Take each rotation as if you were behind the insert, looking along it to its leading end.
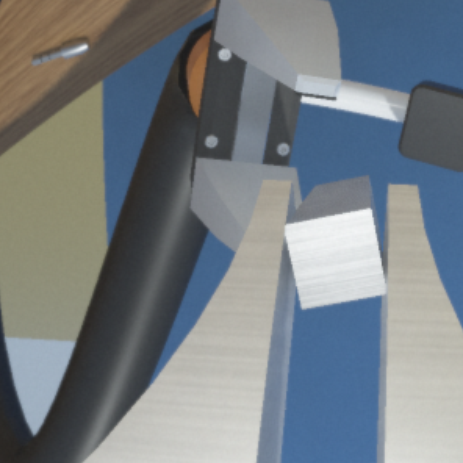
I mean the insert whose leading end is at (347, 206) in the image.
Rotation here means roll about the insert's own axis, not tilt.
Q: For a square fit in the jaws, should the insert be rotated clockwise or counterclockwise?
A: Clockwise
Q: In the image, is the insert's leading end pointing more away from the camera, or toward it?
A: Away
